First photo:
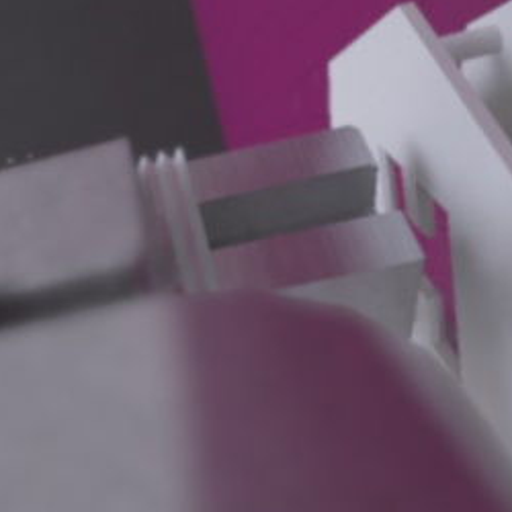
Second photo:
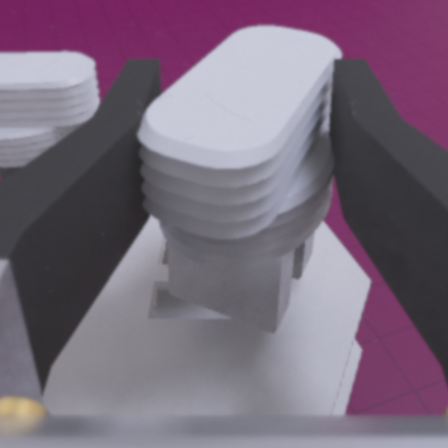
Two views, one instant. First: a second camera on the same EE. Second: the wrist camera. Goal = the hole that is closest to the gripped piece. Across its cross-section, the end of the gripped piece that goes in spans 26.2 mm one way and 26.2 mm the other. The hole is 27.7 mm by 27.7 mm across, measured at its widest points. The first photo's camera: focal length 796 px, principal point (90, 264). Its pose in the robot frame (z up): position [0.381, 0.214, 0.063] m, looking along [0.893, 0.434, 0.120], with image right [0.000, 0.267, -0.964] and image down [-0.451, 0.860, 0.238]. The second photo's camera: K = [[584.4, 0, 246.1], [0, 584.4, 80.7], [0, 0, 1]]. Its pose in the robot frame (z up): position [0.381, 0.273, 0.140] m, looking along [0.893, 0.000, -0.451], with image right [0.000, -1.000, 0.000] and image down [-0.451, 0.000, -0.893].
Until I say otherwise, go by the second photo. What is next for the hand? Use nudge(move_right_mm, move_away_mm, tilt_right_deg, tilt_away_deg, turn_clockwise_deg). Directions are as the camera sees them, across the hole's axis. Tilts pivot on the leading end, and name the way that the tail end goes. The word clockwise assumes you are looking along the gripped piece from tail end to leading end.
nudge(-7.7, 8.7, -2, 1, -23)
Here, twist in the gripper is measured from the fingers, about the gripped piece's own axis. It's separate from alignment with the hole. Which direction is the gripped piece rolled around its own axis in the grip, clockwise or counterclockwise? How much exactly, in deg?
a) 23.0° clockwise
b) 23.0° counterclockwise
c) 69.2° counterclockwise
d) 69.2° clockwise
a
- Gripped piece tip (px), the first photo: (383, 247)
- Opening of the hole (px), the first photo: (417, 258)
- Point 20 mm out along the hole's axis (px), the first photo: (291, 287)
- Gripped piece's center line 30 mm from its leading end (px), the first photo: (181, 291)
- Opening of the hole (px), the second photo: (213, 272)
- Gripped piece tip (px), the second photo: (243, 276)
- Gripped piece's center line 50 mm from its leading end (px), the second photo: (251, 94)
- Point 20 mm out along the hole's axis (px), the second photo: (210, 211)
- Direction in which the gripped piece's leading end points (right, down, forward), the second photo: [-0.03, 0.89, 0.46]
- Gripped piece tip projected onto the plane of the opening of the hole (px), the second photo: (243, 297)
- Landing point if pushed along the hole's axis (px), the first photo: (433, 235)
